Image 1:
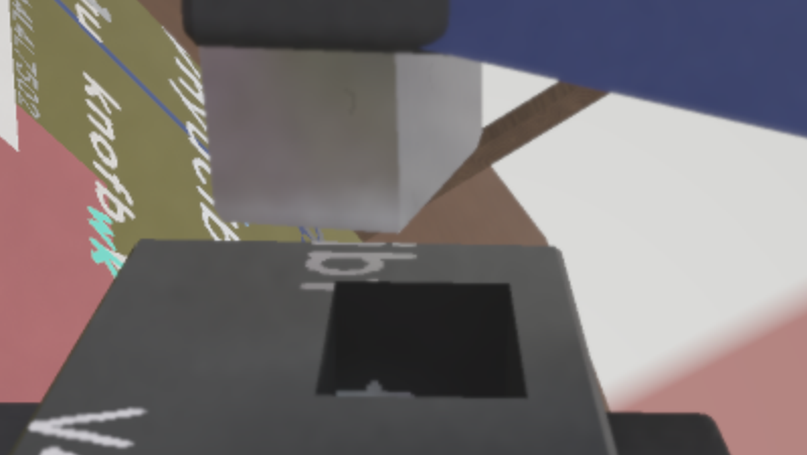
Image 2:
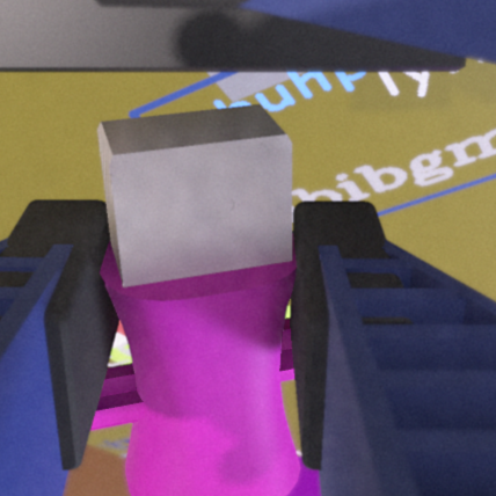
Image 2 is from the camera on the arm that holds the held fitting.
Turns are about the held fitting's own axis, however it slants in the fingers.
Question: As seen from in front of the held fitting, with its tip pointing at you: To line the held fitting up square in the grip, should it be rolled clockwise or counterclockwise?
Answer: clockwise
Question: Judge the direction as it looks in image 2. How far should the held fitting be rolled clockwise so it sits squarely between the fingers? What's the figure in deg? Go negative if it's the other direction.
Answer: 15
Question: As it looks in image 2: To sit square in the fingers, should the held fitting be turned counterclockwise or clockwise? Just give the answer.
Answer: clockwise
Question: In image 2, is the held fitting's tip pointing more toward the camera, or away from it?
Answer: toward
